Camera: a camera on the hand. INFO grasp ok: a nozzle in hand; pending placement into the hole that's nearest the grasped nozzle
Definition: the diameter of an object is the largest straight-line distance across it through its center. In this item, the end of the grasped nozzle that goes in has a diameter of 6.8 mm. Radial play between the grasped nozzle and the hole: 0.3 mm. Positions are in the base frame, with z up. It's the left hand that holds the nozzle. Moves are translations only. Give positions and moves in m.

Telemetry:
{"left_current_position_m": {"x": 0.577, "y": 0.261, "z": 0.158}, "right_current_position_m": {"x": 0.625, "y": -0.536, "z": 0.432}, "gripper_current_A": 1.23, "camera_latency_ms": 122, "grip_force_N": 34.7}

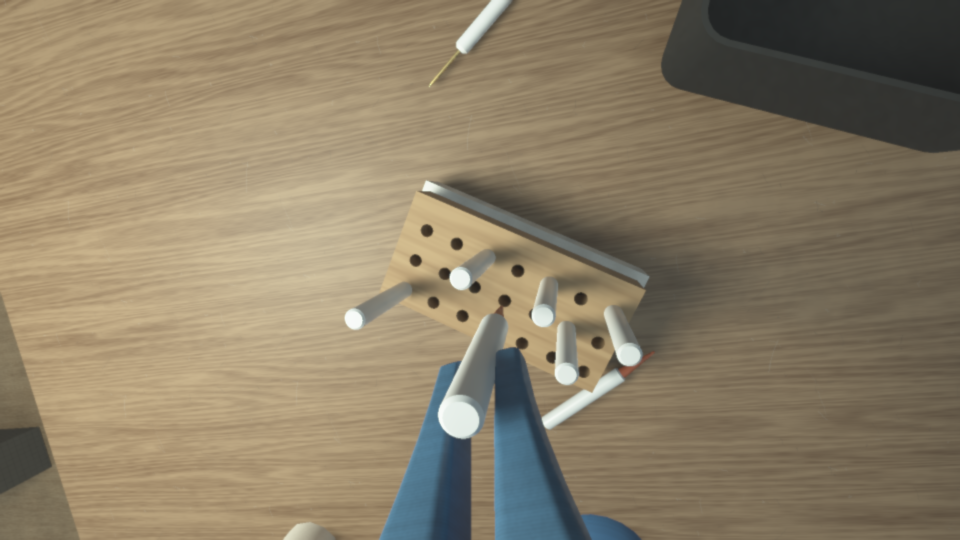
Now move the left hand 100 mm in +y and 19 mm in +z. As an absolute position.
{"x": 0.577, "y": 0.361, "z": 0.177}
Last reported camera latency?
122 ms
